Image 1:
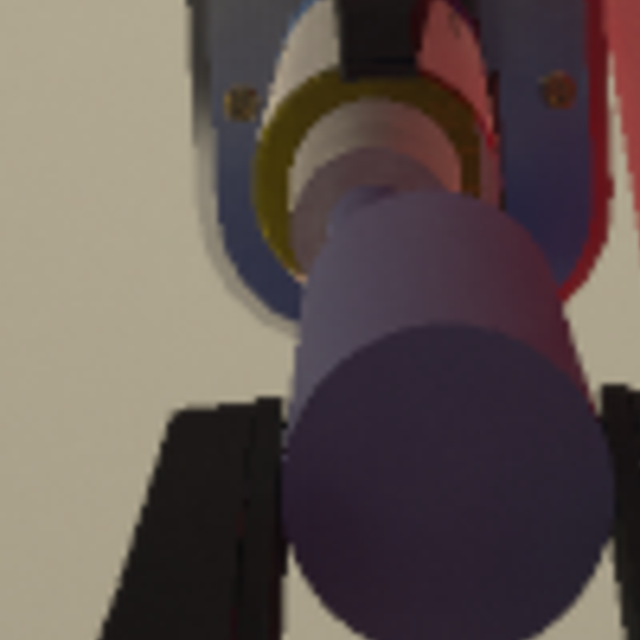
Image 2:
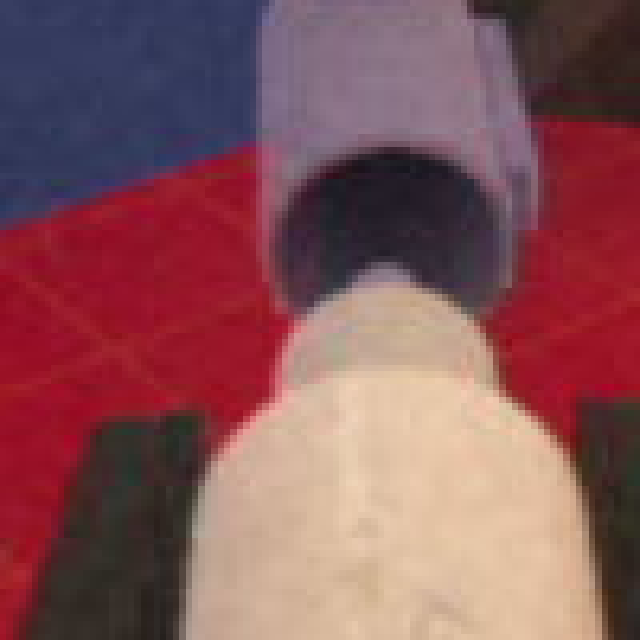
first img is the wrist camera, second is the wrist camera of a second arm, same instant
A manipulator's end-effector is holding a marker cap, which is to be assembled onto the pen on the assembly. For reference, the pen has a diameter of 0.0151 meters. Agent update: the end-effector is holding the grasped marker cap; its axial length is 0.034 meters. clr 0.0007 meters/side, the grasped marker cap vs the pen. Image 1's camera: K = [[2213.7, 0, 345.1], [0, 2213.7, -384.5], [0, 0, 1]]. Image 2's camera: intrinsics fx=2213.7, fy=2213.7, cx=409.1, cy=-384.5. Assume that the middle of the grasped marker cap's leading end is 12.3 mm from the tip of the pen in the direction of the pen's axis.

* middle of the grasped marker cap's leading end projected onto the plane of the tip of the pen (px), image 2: (392, 351)

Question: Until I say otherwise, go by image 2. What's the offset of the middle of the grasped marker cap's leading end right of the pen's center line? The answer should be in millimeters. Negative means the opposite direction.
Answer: 0.5
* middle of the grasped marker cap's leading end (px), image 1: (431, 320)
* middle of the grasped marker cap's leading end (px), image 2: (389, 251)
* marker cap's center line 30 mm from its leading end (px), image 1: (444, 465)
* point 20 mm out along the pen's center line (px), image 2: (380, 143)
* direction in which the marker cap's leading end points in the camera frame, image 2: [0.07, 0.25, -0.96]
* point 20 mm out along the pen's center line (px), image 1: (367, 352)

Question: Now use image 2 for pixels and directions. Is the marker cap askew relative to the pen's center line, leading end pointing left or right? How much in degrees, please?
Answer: right, 2 degrees
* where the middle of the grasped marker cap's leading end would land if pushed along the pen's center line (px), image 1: (429, 268)
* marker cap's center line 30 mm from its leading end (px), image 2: (368, 64)
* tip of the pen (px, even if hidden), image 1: (372, 264)

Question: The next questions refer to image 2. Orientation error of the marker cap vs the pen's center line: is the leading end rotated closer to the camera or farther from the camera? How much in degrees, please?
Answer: closer, 1 degree

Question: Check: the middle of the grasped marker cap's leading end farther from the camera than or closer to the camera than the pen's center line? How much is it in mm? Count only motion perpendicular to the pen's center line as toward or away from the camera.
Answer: farther, 4.4 mm
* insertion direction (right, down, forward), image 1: [0.03, 0.00, 1.00]
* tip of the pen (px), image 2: (383, 294)

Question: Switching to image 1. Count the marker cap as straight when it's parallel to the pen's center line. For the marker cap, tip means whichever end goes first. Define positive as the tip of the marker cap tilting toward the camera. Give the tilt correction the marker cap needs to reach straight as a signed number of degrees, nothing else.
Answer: 3
